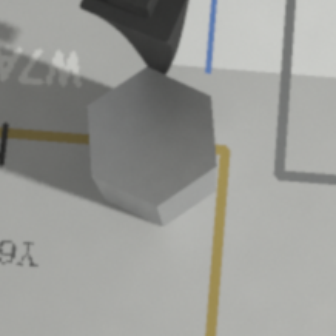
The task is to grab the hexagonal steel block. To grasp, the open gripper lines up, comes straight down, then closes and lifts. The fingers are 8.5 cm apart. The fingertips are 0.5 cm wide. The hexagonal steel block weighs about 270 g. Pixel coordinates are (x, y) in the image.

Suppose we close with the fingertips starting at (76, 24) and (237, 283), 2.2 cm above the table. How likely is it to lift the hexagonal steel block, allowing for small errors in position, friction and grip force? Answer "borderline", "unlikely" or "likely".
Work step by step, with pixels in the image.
Way in: clear.
The fingers overlap it by 1.7 cm from their tips.
Width at the pads: 3.1 cm
Once gripped, the pads press on it head-on.
Weight: about 270 g
Center of mass: (155, 151), 0.0 cm horizontally from the middle of where it's gripped
The pads can hold that.
Answer: likely
